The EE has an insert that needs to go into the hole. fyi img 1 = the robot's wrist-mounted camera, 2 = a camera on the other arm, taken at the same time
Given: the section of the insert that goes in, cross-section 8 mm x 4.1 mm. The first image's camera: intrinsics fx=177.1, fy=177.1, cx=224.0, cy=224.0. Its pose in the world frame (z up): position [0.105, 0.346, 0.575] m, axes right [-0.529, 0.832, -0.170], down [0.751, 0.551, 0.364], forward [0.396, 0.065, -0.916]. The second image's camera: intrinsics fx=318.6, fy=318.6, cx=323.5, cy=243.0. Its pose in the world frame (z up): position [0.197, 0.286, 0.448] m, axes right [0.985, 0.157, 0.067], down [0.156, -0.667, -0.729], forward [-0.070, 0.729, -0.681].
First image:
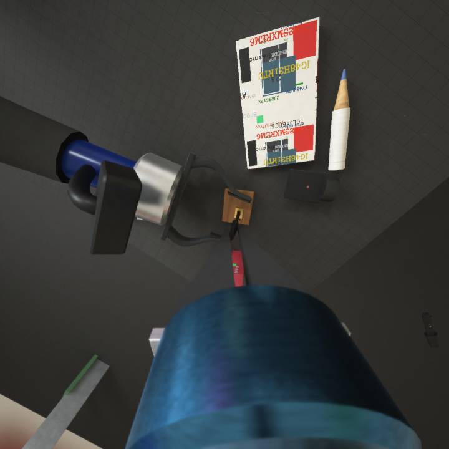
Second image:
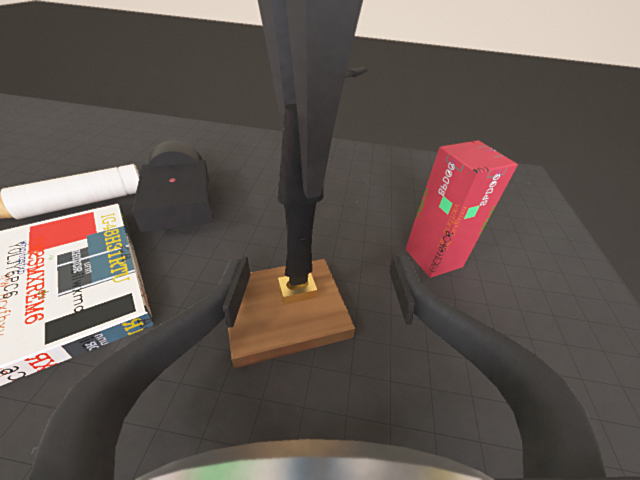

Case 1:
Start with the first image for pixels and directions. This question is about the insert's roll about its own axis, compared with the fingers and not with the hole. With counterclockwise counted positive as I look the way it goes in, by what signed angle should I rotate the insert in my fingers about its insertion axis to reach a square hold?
7°
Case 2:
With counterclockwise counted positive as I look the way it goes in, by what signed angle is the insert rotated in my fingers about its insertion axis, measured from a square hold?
-7°
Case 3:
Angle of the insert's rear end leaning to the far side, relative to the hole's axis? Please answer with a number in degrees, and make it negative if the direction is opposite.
0
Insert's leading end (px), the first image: (238, 214)
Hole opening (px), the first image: (238, 213)
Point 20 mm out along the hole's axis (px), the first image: (237, 218)
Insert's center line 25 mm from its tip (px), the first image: (236, 220)
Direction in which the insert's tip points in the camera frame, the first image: [0.17, -0.37, 0.91]
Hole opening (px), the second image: (297, 283)
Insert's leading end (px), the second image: (298, 281)
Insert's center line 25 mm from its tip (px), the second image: (299, 236)
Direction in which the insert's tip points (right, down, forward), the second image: [-0.07, 0.73, 0.68]
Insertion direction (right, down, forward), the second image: [-0.07, 0.73, 0.68]
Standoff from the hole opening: 1.5 mm
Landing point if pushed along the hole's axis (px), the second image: (298, 283)
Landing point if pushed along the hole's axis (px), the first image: (238, 213)
